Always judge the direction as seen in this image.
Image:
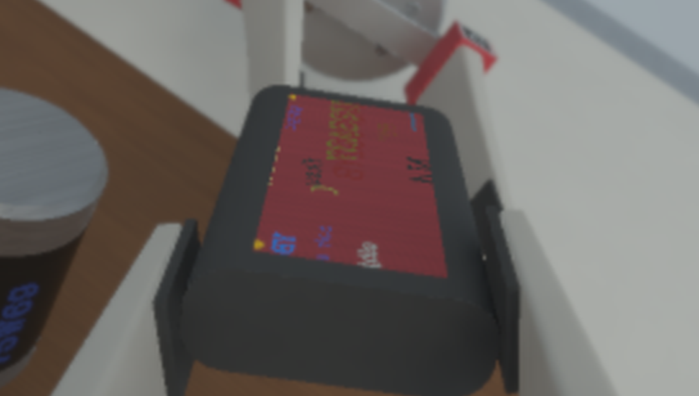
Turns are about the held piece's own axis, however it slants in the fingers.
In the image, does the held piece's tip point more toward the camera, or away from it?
Away
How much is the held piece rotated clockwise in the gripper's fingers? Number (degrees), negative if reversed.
12.0
